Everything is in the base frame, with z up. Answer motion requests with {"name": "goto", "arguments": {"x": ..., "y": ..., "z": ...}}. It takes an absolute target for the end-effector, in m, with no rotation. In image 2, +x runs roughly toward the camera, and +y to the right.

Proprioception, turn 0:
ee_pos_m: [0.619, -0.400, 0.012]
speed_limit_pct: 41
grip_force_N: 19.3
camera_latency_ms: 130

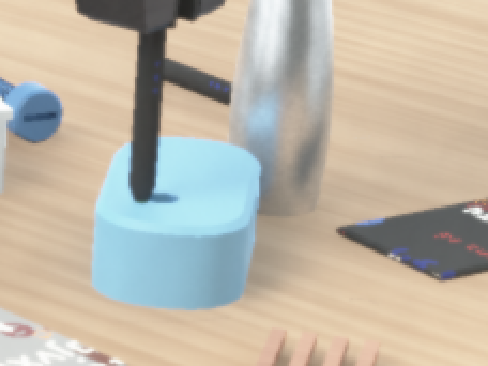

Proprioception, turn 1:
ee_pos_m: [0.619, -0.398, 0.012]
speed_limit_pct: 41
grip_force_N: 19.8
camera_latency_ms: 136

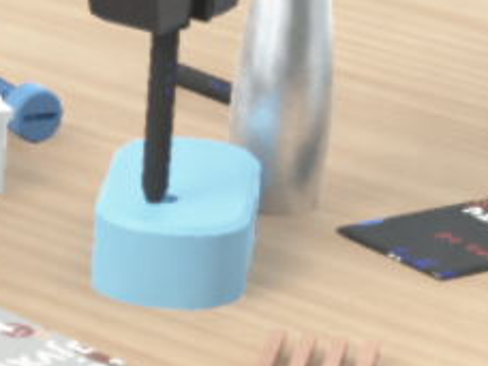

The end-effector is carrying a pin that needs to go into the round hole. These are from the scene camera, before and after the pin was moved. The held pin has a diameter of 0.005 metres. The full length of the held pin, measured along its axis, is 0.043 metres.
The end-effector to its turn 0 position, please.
{"name": "goto", "arguments": {"x": 0.619, "y": -0.400, "z": 0.012}}
